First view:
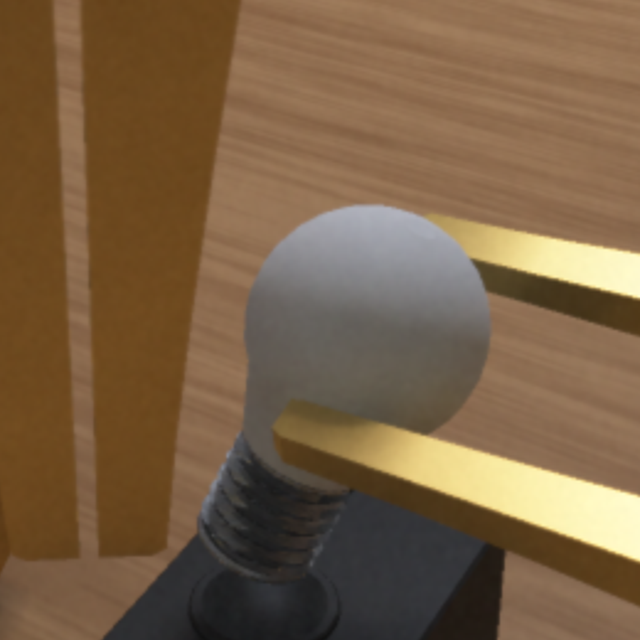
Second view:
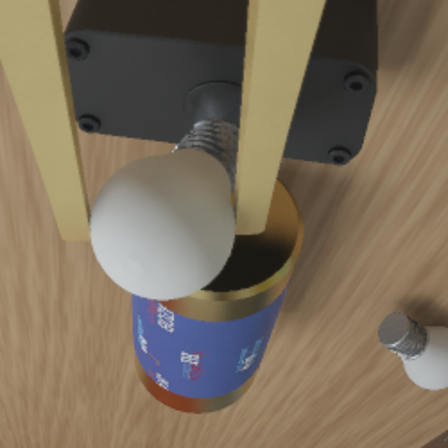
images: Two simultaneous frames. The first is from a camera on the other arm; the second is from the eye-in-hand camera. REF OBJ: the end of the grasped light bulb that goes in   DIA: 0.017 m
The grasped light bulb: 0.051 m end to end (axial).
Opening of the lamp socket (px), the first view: [264, 601]
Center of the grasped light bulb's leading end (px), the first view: [252, 544]
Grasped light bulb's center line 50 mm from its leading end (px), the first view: [418, 231]
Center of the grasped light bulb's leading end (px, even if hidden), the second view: [220, 147]
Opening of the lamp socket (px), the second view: [223, 112]
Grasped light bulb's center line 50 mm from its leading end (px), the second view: [133, 267]
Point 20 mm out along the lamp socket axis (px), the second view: [211, 175]
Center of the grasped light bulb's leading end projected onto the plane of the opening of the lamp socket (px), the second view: [226, 116]
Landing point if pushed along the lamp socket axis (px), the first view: [253, 602]
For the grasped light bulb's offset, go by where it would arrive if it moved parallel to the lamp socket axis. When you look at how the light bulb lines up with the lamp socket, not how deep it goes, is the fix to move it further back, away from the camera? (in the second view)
No
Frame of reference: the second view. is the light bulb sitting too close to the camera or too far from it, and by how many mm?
too far from the camera, 1.2 mm
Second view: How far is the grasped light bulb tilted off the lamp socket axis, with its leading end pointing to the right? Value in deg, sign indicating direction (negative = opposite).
14
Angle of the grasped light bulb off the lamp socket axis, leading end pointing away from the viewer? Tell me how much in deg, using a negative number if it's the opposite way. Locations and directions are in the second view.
19
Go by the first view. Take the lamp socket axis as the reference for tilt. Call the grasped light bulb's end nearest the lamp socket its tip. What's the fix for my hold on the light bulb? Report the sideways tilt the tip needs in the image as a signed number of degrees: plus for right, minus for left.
24°
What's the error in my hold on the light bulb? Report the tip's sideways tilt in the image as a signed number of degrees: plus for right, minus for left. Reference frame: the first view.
-24°
